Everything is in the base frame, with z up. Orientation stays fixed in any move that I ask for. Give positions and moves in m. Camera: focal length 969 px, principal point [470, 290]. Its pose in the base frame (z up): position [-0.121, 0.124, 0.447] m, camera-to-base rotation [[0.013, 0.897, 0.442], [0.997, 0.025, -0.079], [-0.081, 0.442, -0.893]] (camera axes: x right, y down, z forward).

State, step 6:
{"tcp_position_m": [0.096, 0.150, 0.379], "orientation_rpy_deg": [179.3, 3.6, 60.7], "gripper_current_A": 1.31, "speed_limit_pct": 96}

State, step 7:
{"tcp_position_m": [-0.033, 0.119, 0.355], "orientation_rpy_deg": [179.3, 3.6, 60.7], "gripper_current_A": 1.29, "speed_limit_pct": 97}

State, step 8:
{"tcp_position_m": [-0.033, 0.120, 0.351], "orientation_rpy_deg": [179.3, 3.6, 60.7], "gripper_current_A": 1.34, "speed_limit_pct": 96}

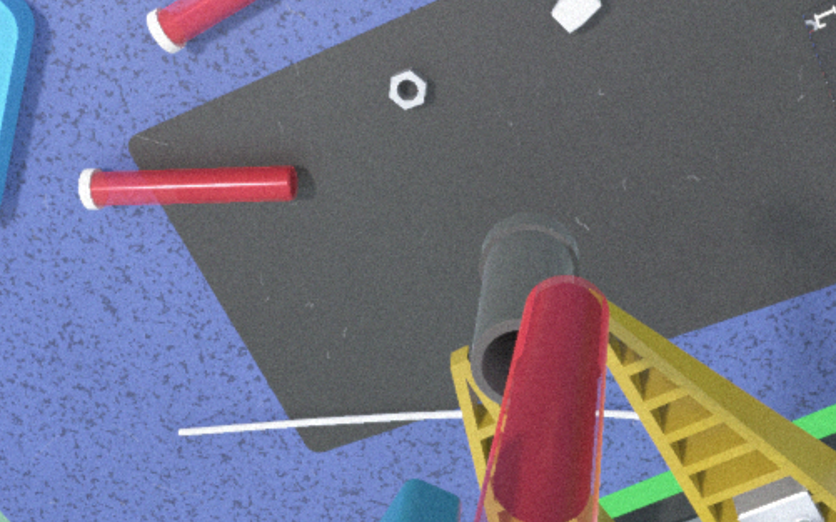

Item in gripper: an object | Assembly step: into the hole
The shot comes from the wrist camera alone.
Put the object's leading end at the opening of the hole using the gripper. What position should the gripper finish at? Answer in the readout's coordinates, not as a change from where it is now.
[-0.017, 0.111, 0.346]
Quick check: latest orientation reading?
[179.3, 3.6, 60.7]
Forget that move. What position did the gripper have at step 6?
[0.096, 0.150, 0.379]
